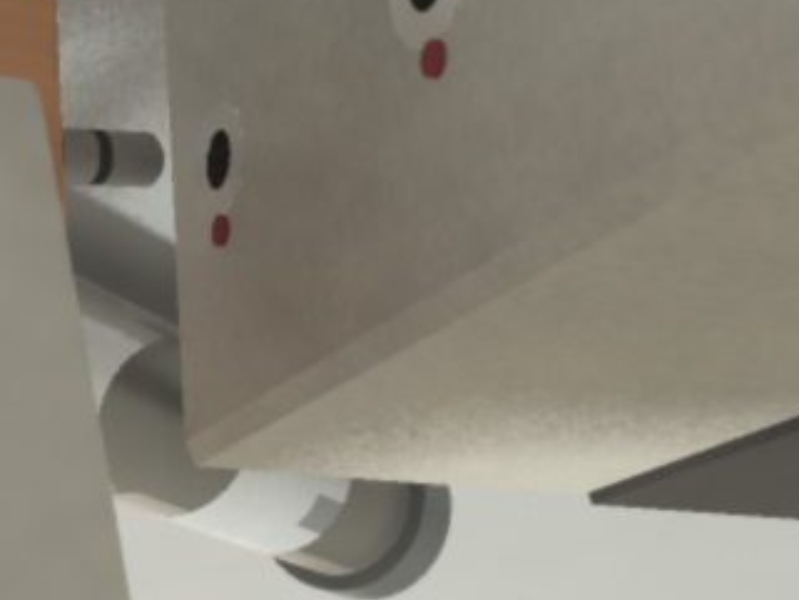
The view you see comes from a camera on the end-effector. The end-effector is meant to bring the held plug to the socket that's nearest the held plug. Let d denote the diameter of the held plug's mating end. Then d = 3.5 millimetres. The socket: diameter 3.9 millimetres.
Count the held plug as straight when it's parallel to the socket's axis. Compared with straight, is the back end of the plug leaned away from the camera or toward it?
Toward the camera

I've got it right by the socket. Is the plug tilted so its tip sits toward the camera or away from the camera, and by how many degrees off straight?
Tip away from the camera, 13°

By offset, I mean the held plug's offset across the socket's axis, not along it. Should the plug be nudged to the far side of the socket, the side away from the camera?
No

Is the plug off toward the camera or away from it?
away

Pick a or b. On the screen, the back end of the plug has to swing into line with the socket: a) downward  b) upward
b

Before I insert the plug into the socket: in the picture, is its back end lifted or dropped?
Dropped

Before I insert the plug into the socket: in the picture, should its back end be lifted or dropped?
Lifted
